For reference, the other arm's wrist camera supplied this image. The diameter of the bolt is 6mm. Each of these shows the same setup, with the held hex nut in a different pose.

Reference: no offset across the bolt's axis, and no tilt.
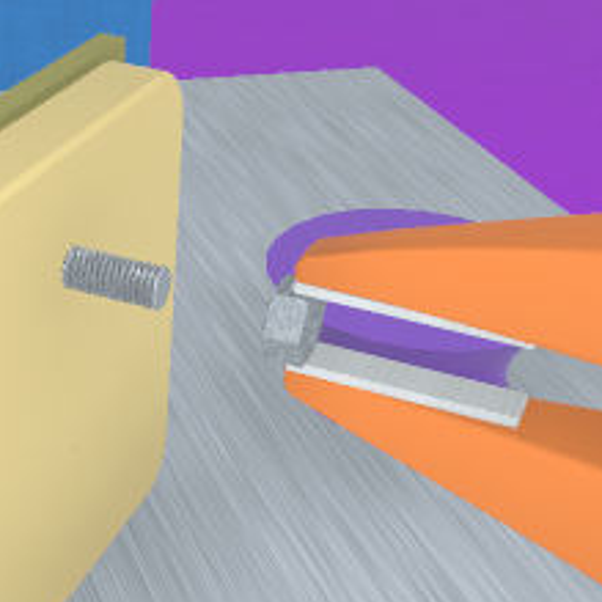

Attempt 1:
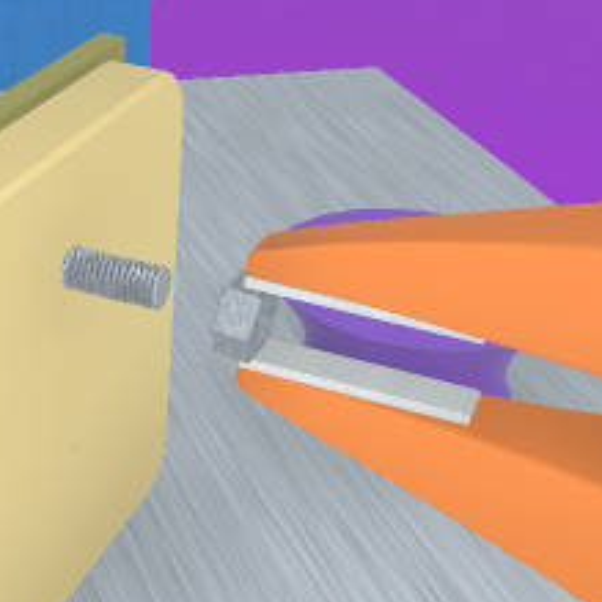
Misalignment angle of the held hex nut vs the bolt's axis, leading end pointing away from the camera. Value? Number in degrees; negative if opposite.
-1

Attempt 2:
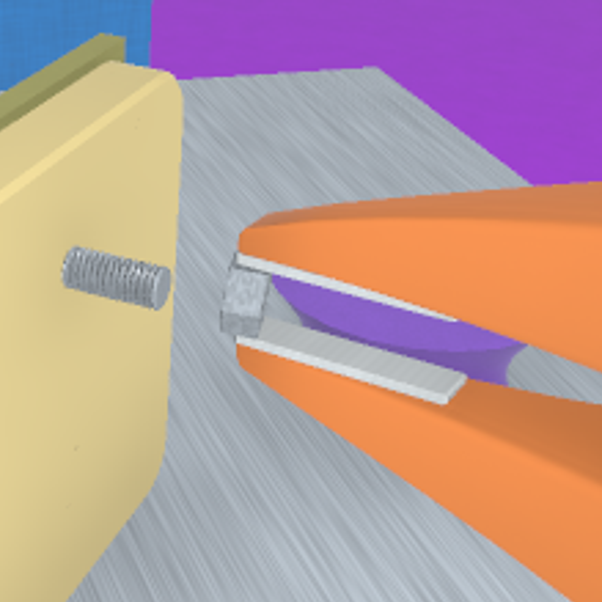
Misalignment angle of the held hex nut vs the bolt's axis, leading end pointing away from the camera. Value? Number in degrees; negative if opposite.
-11

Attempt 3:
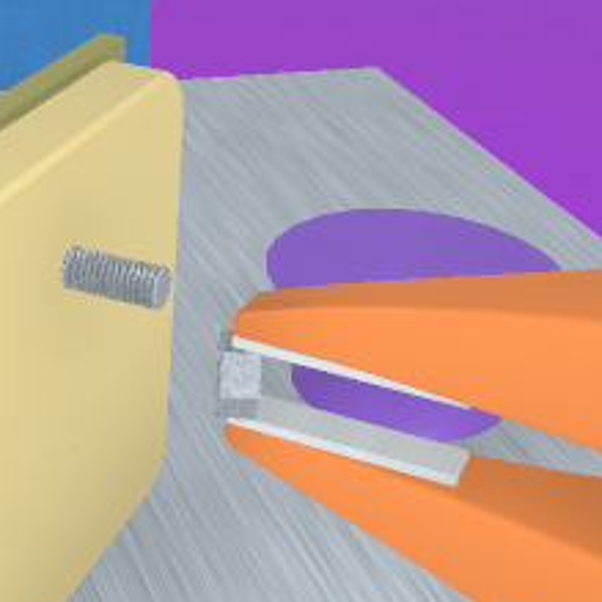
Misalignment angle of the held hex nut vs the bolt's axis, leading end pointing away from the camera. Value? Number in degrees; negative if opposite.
-18

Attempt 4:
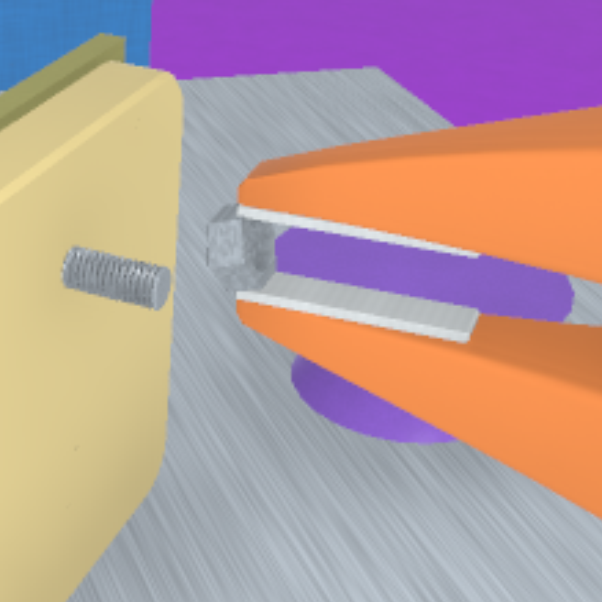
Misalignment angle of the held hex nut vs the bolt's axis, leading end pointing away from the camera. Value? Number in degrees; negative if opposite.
10

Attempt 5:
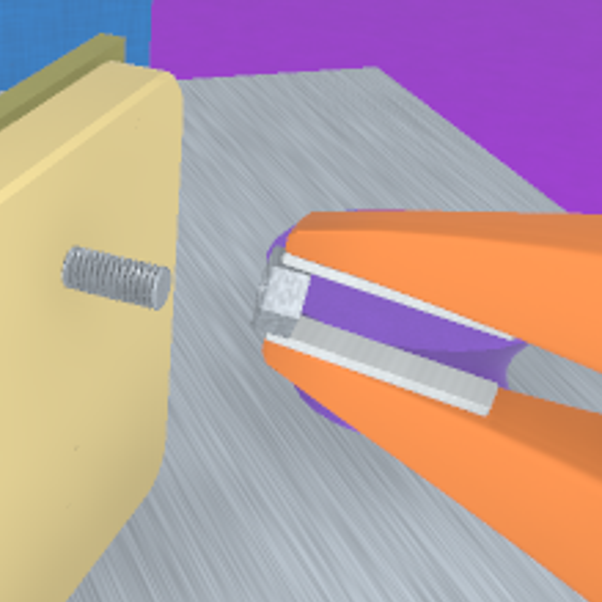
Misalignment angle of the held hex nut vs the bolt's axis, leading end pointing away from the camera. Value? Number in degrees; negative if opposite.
-20

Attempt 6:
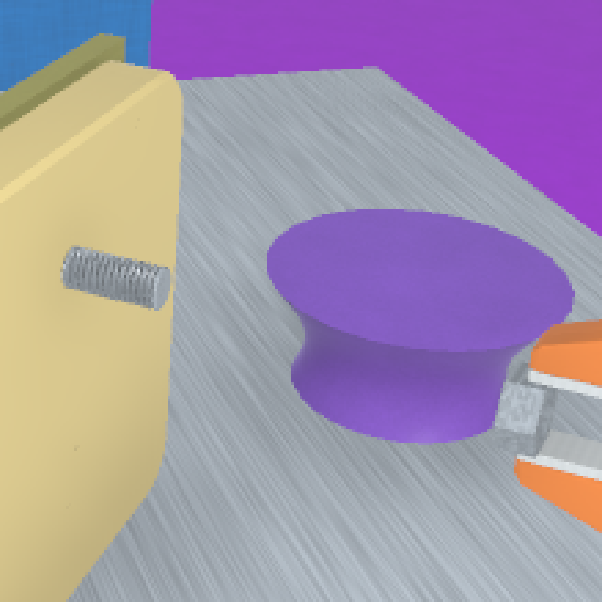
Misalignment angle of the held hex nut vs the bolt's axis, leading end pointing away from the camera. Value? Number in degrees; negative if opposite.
7

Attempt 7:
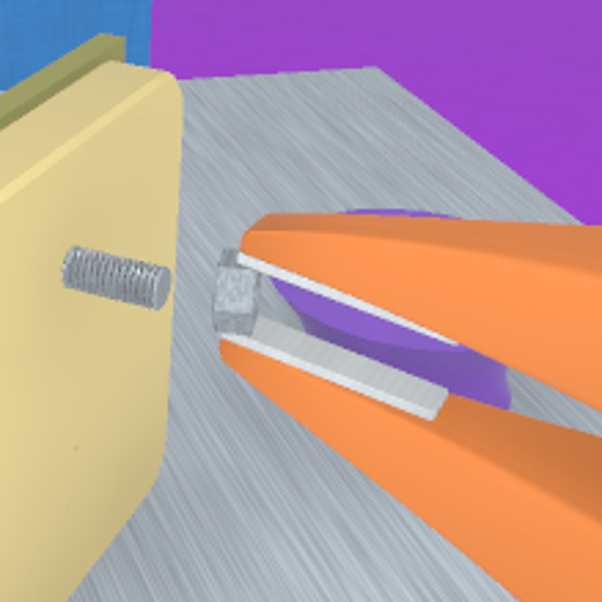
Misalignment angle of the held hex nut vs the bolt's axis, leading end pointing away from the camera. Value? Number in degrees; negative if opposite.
-11
